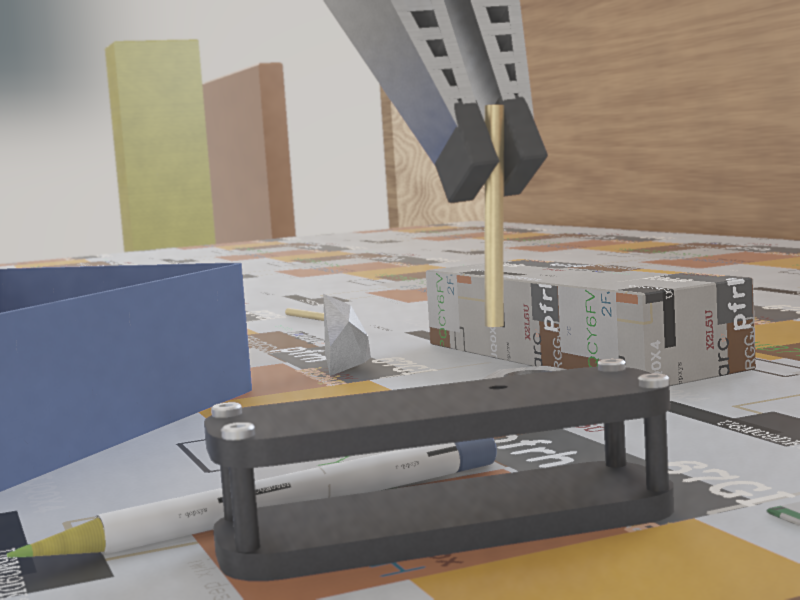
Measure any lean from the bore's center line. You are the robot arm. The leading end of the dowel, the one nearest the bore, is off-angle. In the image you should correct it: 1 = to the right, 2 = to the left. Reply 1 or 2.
1
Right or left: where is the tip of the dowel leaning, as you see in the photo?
left
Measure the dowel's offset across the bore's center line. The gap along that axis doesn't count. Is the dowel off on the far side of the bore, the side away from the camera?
No
